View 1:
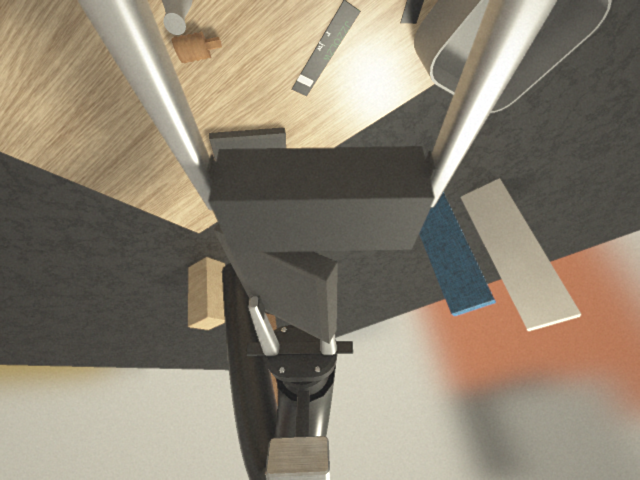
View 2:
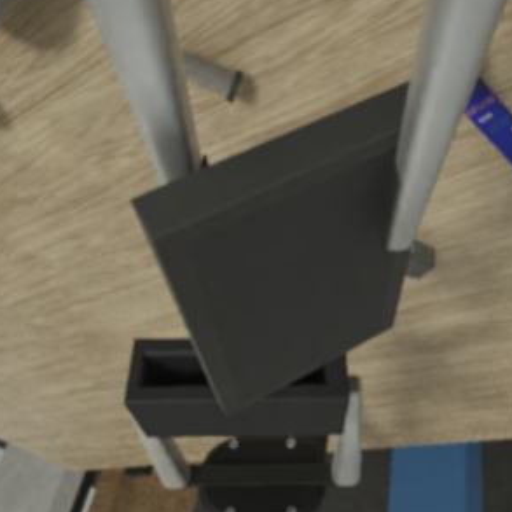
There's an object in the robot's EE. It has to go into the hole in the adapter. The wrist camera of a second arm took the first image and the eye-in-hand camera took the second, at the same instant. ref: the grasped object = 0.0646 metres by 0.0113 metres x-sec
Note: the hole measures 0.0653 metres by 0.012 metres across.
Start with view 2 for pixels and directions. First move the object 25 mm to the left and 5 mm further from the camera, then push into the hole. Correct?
Not yet. Roll the object 29° clockwise, as seen from its back end. Then make that move, and slide it straight in.
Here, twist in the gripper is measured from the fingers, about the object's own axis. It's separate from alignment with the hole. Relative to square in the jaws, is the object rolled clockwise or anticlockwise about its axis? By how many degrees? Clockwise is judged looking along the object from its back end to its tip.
29° anticlockwise
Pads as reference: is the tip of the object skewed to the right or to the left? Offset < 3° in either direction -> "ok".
ok
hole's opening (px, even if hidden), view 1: (324, 228)
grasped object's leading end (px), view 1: (272, 244)
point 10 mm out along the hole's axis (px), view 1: (324, 239)
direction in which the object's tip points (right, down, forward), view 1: [-0.03, -0.55, -0.83]
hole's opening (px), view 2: (234, 367)
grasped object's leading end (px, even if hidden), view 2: (304, 358)
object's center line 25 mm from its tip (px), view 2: (303, 323)
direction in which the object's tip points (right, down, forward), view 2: [0.03, 0.51, 0.86]
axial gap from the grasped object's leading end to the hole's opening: 11 mm
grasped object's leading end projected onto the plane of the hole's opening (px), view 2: (304, 371)
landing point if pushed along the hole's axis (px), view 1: (269, 232)
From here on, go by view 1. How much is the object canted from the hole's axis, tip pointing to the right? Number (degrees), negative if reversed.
-1
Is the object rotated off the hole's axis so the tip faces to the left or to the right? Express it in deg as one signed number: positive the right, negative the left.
-1
